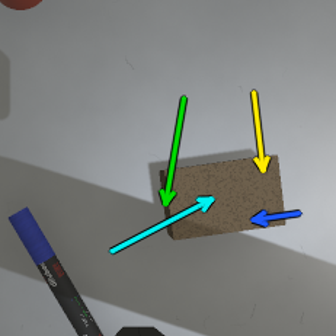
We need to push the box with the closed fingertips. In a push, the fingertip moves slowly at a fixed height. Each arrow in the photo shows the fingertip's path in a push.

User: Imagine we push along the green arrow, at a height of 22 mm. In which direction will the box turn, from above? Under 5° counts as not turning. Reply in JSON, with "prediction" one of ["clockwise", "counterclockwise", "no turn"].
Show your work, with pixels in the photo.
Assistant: The push goes from (184, 98) to (165, 203).
In the photo, it goes mostly down.
The center of mass is at (219, 196).
The push's line passes left of the center of mass.
Pushing down, left of the center of mass, turns it counterclockwise.
Answer: {"prediction": "counterclockwise"}
